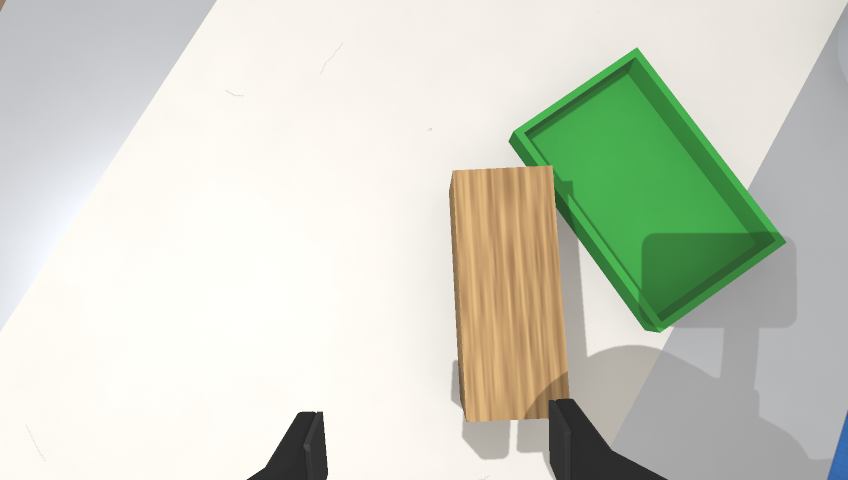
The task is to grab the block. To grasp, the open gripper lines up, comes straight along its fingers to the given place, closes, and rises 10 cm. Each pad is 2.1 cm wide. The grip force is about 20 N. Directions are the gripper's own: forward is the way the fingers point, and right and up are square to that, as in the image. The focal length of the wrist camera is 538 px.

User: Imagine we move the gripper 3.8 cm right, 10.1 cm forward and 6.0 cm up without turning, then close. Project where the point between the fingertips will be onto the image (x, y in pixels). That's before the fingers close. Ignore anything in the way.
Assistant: (504, 207)

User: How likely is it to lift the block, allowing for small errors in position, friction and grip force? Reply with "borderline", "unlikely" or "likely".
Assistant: likely

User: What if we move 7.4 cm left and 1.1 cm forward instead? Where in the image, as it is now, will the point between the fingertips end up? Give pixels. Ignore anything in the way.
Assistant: (215, 432)
